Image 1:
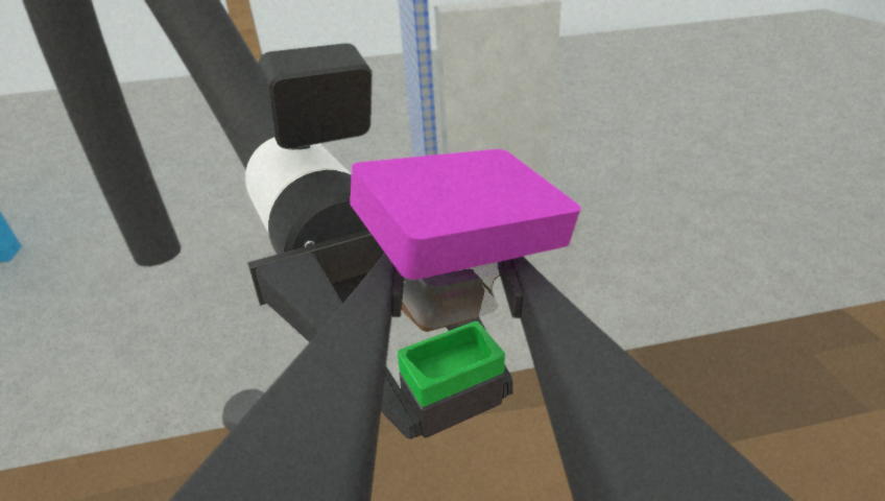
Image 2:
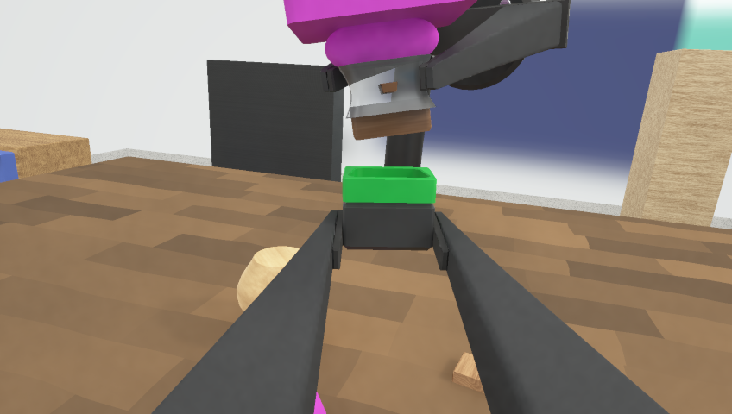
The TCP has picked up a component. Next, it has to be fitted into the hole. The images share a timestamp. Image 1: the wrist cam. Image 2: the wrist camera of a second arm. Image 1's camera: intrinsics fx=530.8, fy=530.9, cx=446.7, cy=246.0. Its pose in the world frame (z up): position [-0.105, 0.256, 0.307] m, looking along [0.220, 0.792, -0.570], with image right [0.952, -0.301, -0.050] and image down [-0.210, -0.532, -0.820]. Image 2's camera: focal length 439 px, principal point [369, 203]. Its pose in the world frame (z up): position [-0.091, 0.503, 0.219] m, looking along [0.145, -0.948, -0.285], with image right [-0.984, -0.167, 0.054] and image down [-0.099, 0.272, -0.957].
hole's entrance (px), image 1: [451, 351]
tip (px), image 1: [442, 312]
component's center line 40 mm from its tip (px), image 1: [464, 193]
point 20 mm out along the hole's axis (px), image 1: [450, 300]
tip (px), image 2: [391, 134]
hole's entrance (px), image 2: [388, 172]
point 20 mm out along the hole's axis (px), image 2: [390, 108]
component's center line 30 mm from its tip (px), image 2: [379, 30]
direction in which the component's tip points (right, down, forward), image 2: [0.13, 0.97, 0.21]
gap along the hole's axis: 12.5 mm
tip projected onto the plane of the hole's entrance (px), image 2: [390, 174]
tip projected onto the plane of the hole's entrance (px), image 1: [443, 343]
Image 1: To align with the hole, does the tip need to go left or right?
right
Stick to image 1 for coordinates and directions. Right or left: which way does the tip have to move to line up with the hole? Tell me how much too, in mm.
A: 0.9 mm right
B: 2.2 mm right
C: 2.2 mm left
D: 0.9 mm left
B
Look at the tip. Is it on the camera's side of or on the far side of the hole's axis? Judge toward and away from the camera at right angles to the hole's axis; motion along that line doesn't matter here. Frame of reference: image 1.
far side
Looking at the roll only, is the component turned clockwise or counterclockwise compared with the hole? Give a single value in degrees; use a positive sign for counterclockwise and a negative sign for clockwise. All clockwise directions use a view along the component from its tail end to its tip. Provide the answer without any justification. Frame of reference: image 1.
1
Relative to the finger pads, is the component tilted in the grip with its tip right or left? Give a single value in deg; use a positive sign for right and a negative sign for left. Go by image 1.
-6
